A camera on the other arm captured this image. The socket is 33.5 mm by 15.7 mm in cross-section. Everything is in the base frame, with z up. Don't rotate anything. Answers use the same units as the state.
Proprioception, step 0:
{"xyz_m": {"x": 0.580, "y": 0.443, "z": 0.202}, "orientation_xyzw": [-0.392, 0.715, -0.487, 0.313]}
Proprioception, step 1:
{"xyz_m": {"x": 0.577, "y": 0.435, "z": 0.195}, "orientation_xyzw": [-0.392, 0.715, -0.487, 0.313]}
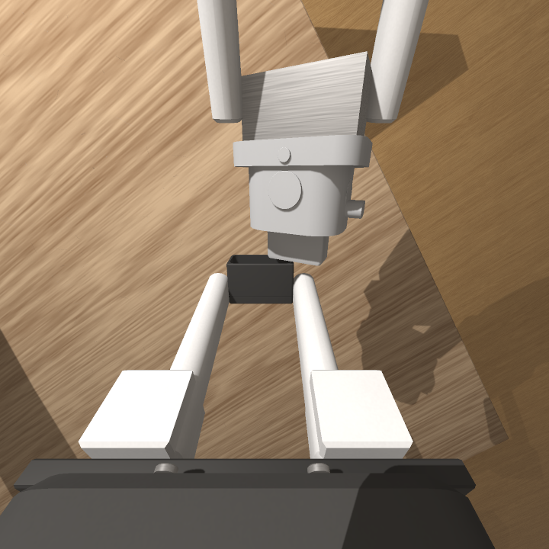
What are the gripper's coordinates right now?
{"x": 0.577, "y": 0.435, "z": 0.195}

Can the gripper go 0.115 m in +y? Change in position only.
{"x": 0.000, "y": 0.115, "z": 0.000}

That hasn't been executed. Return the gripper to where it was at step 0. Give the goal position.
{"x": 0.580, "y": 0.443, "z": 0.202}
